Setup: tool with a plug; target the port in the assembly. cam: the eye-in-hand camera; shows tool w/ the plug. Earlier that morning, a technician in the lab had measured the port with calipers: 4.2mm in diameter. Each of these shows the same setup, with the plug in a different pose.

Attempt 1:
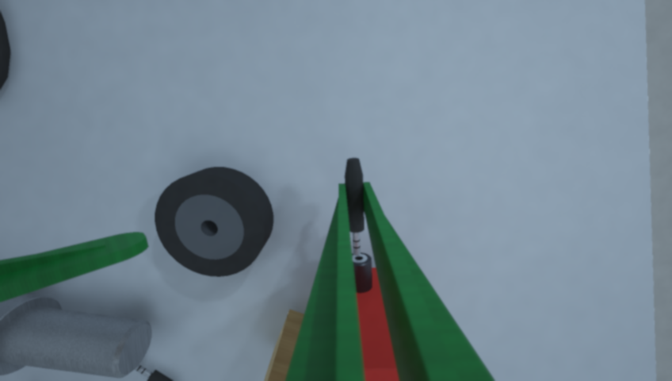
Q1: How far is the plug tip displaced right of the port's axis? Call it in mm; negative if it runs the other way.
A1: -0.9

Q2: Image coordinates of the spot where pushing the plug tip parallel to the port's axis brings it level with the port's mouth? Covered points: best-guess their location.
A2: [357, 257]

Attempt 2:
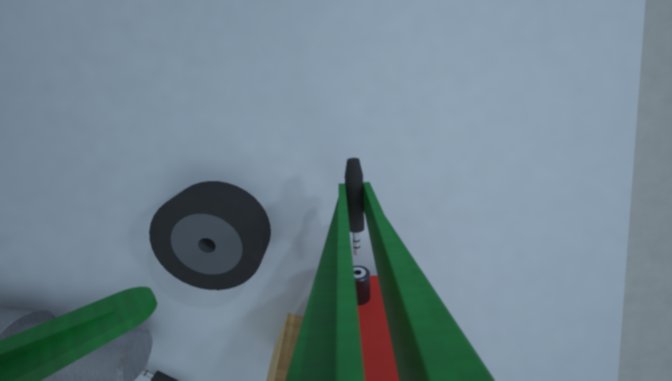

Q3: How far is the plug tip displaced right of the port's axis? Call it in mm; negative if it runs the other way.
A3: 0.0

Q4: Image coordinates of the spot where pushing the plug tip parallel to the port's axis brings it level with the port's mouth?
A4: [357, 272]

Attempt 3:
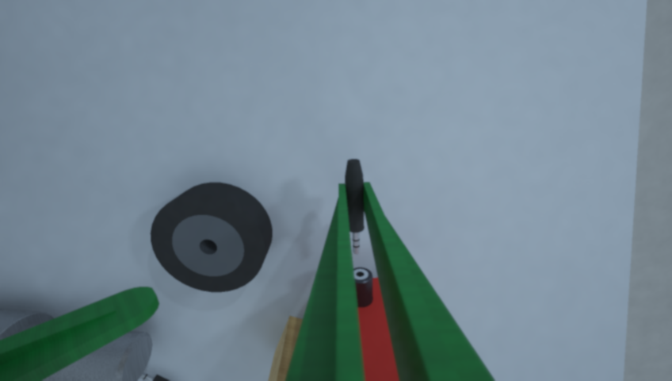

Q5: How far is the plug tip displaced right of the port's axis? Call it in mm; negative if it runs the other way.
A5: -1.4

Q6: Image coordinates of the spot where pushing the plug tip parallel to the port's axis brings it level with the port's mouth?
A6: [357, 270]

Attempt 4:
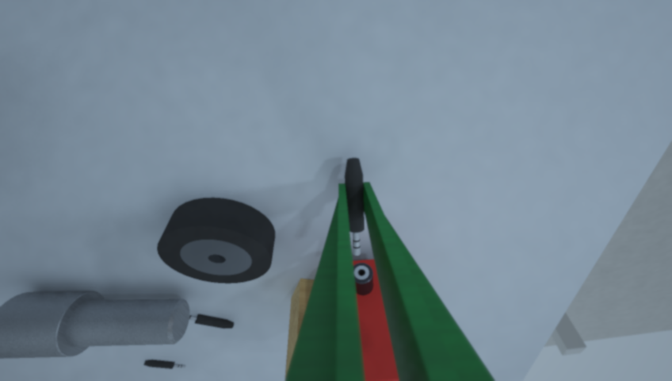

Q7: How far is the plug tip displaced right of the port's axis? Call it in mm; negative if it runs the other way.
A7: -1.5

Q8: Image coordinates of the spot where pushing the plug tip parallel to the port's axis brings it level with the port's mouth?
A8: [359, 274]

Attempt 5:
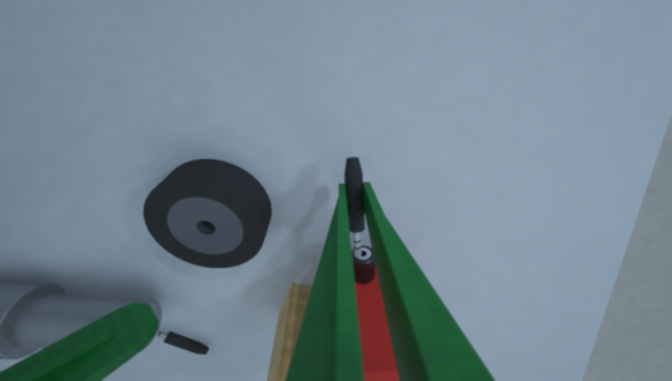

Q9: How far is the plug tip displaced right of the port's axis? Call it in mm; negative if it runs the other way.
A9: -2.4

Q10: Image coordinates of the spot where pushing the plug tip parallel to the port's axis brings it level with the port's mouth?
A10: [357, 257]

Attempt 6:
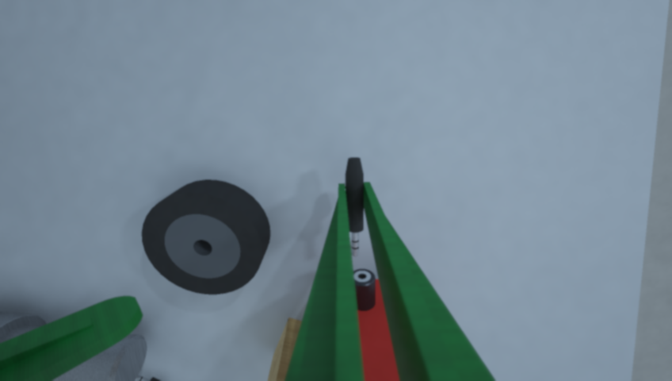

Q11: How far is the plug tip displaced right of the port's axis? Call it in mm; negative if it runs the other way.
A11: -2.9

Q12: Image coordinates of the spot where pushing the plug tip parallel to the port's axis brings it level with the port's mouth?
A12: [355, 268]

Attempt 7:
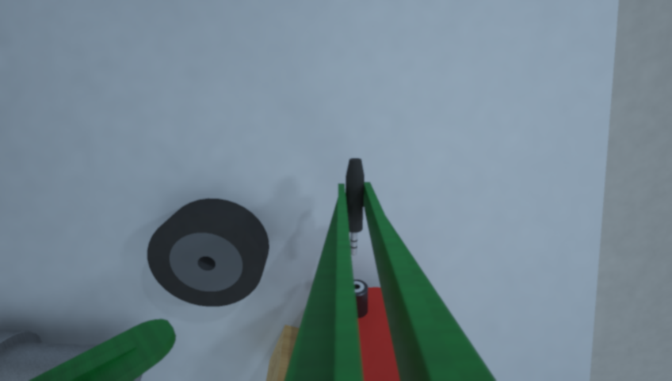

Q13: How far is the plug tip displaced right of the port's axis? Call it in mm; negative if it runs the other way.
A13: -1.0

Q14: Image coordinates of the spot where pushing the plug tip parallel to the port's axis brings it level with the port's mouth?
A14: [354, 288]
